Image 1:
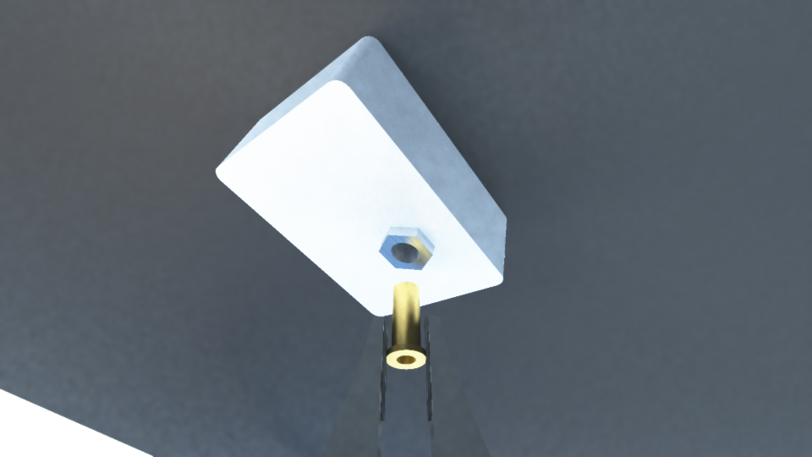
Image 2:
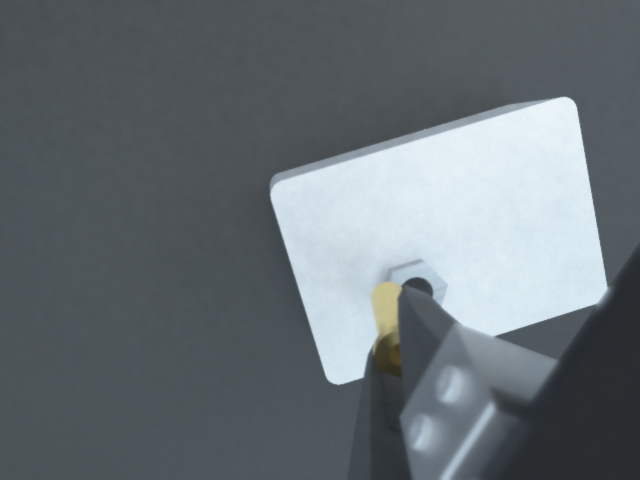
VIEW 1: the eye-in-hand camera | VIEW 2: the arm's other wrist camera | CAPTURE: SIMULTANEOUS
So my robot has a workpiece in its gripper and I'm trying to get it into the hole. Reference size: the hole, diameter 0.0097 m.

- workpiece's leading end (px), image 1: (406, 289)
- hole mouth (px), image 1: (405, 253)
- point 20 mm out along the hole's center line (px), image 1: (391, 302)
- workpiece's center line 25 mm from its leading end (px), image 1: (406, 359)
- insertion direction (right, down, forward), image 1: [0.21, -0.70, 0.69]
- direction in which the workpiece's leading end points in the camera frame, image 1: [0.00, -0.73, 0.69]
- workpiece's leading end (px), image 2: (387, 297)
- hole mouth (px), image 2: (416, 294)
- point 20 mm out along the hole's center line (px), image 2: (440, 319)
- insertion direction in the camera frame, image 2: [-0.10, -0.19, 0.98]
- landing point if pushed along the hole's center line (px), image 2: (381, 289)
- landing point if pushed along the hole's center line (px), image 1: (410, 272)
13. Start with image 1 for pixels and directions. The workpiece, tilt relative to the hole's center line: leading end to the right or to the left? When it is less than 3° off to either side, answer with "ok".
left
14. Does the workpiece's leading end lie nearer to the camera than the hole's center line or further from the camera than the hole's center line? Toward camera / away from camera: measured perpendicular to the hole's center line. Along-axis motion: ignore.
further
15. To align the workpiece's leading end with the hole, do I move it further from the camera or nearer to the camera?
nearer
